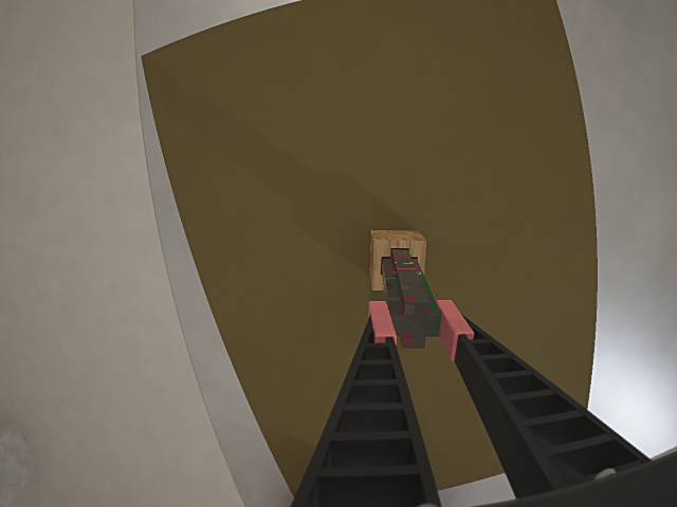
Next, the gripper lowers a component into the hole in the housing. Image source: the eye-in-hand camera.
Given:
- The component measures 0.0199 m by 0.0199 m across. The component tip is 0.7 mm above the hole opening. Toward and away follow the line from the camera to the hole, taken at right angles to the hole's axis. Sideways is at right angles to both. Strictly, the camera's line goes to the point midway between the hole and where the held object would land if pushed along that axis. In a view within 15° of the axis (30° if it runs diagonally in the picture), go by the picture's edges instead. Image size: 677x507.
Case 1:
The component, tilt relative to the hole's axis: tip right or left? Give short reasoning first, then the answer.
Tip at (399, 266)
50 mm back along its center line: (408, 299)
If it were straight, that would be at (413, 299)
The difference has a component of 5.0 px left
At about 2.19 px/mm, that's 5.0 / 2.19 = 2.3 mm
Its rear end leans asin(2.3 / 50) = 3° that way, so its tip points right
So: right

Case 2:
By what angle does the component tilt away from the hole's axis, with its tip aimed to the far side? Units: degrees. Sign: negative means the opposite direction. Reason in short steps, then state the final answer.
If it were straight, the component would be seen about 19° from end-on
It's seen about 18° from end-on
Its rear end leans 19 - 18 = 1° to the near side, so its tip points to the far side
So: 1
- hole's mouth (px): (399, 266)
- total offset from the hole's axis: 0.2 mm
